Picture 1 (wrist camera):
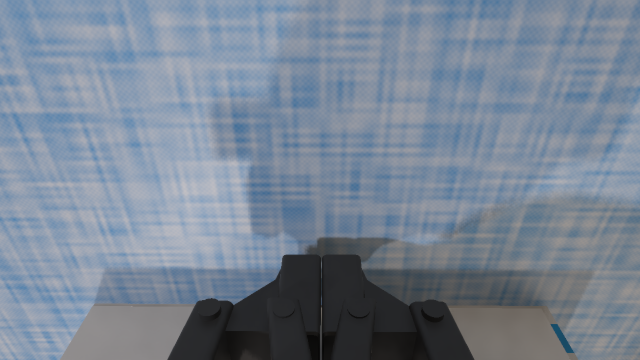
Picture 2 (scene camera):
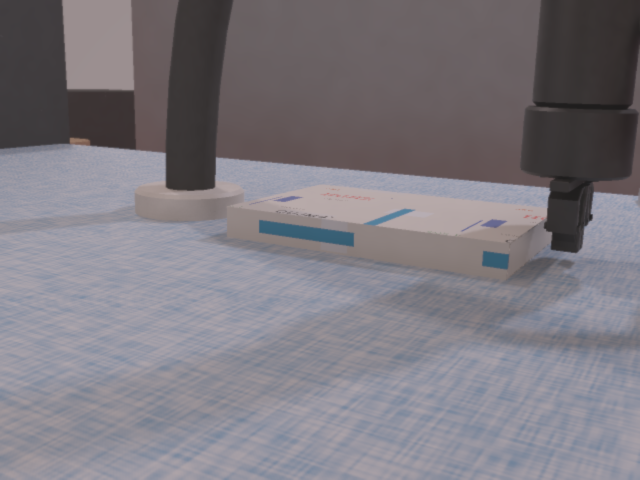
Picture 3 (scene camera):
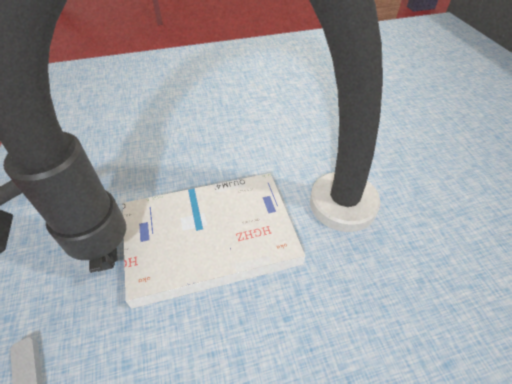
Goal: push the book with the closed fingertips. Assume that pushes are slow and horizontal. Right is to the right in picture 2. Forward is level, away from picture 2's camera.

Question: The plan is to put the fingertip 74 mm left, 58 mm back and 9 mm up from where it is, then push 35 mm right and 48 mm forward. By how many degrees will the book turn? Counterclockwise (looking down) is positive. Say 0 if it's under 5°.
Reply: 20
